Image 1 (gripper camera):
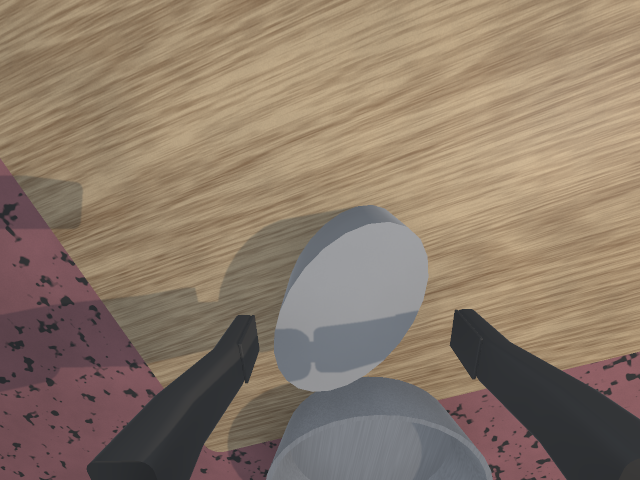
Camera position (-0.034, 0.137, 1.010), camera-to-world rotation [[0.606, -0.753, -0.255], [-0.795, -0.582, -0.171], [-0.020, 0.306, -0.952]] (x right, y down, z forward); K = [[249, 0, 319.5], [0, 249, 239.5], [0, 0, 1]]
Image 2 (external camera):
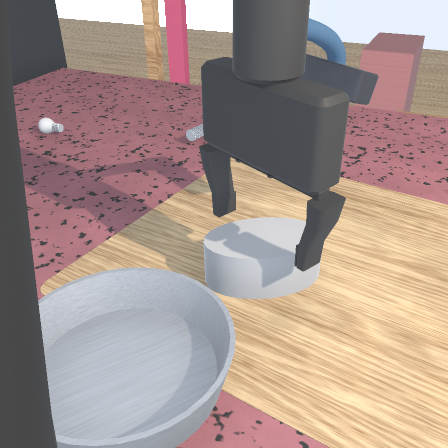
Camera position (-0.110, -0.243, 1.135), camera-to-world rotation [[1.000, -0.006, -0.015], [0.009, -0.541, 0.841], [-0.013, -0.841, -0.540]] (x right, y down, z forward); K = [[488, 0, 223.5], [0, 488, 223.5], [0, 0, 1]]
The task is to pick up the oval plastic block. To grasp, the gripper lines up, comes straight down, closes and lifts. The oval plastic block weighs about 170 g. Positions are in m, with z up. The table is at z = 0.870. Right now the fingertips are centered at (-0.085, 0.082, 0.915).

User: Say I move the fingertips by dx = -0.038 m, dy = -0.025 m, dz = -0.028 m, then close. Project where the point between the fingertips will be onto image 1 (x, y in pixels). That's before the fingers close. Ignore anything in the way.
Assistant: (340, 363)

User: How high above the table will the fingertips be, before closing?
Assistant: 0.017 m

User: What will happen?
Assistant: A finger catches its edge, and pushes it aside.
